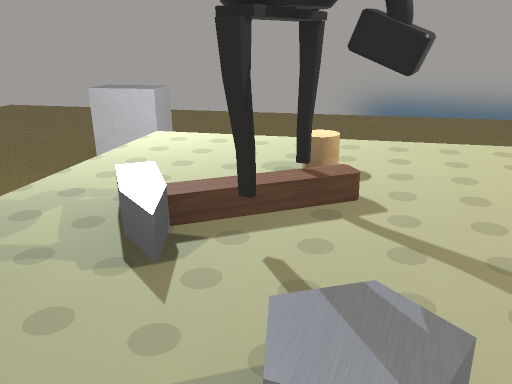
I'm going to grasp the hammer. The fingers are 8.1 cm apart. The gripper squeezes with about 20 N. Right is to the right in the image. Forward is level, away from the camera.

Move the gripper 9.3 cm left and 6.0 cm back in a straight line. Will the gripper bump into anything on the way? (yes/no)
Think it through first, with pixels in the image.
Path of the gripper's tip: (278, 177) to (121, 210)
Height above the table: 2.7 cm to 2.7 cm
After 5.5 cm, a finger hits the hammer at (153, 210).
Answer: yes
